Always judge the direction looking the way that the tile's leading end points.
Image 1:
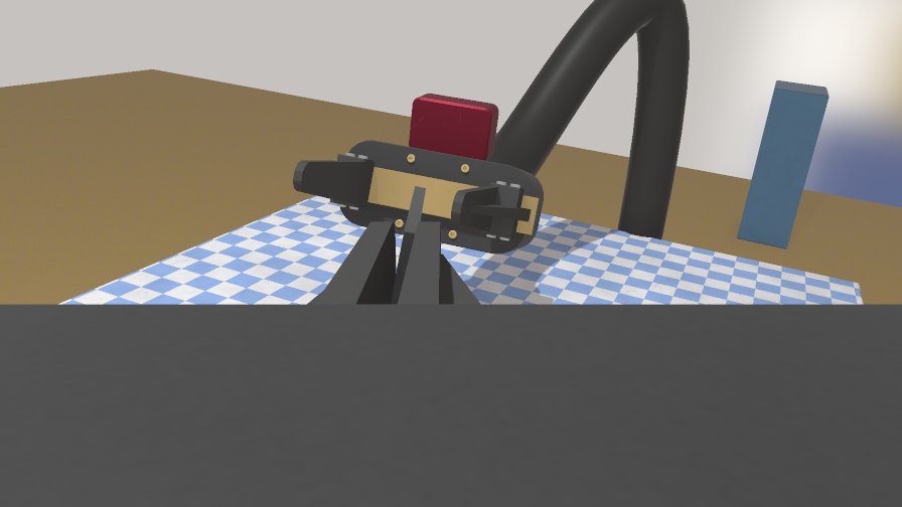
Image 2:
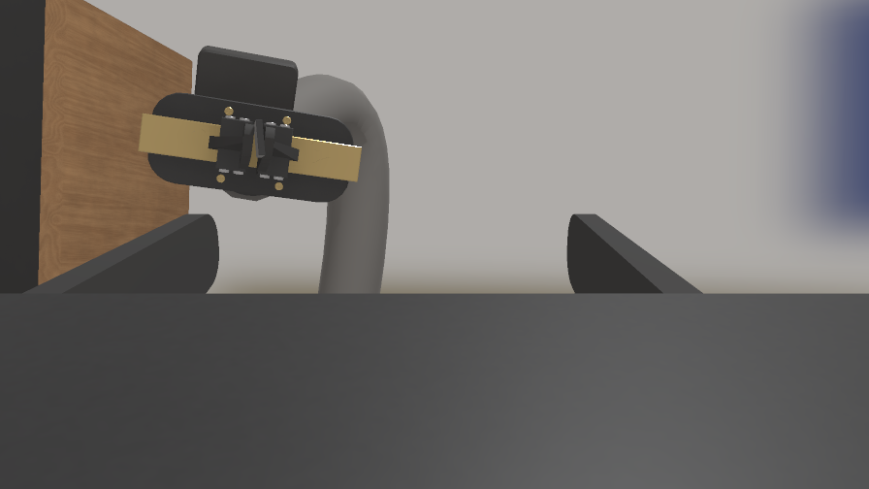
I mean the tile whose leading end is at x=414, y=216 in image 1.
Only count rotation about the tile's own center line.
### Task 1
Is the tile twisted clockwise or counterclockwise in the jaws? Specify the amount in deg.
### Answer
11.6 degrees clockwise
